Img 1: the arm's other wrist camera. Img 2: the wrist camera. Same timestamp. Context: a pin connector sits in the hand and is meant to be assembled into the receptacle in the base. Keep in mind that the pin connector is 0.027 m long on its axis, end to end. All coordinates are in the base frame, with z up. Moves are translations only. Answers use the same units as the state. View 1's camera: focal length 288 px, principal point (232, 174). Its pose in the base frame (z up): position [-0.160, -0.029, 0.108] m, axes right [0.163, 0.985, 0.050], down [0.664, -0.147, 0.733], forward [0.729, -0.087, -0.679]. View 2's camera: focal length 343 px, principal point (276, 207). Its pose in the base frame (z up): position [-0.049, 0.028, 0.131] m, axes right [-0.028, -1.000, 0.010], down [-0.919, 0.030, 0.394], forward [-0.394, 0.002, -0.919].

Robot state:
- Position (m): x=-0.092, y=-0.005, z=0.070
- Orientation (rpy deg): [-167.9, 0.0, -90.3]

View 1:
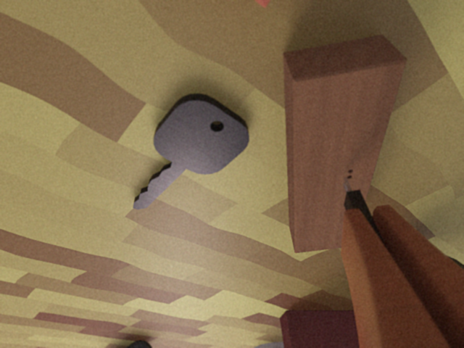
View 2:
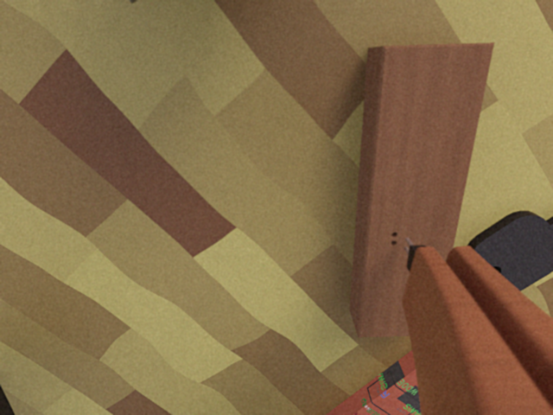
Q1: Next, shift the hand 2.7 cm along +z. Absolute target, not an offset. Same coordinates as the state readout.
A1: x=-0.092, y=-0.005, z=0.097

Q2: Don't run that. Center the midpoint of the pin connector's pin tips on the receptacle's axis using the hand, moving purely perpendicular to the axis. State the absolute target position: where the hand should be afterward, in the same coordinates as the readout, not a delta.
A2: x=-0.092, y=-0.003, z=0.070
